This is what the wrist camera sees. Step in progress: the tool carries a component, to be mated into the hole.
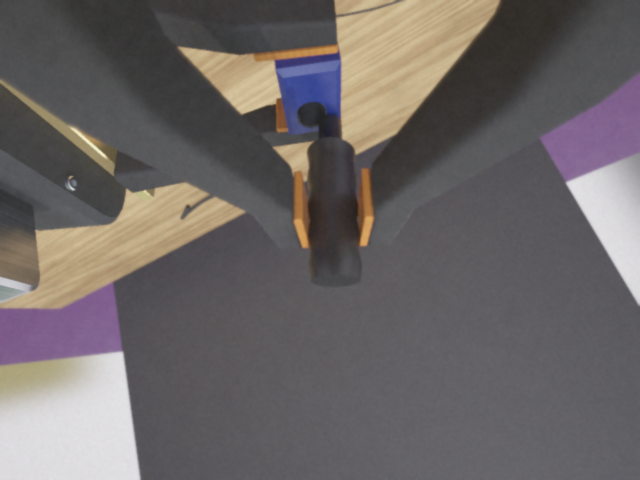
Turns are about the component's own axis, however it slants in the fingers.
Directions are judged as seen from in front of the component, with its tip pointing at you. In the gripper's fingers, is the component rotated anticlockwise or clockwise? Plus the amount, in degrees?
8.3° clockwise
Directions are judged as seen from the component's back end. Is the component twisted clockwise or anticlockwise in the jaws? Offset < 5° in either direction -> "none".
Anticlockwise
